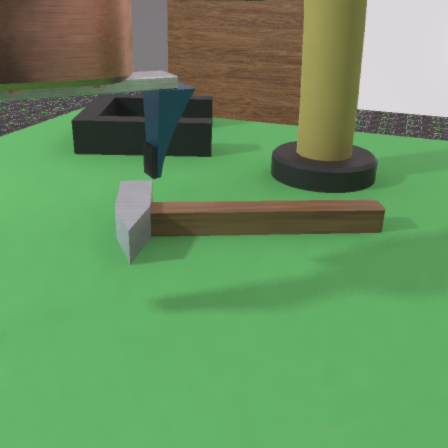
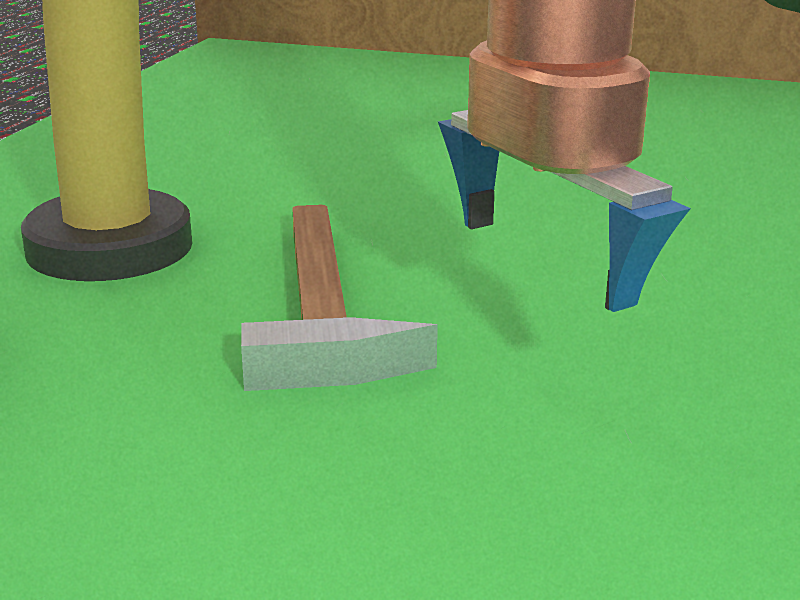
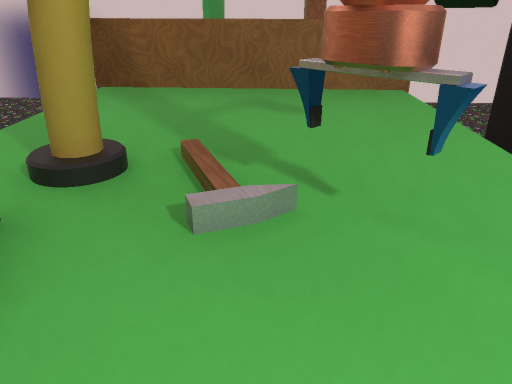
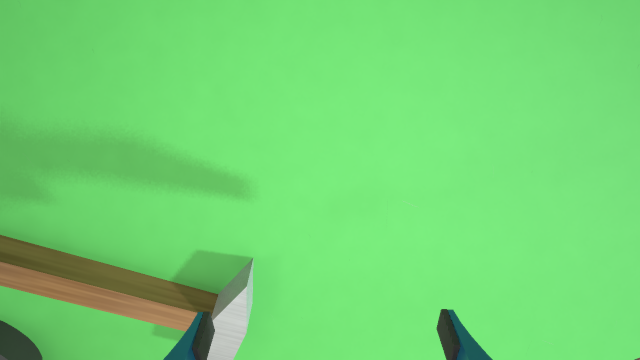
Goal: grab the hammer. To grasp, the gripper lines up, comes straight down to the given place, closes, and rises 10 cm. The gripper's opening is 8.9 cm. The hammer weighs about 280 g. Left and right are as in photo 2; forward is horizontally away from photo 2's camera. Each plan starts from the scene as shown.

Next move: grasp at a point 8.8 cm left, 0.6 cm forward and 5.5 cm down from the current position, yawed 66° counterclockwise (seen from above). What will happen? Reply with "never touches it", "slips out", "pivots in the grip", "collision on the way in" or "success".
slips out

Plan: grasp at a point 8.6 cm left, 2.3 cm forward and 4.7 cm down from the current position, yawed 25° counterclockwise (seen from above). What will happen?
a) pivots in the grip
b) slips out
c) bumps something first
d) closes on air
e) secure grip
e

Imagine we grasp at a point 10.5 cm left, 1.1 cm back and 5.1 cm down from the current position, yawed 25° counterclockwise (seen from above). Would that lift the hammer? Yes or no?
No
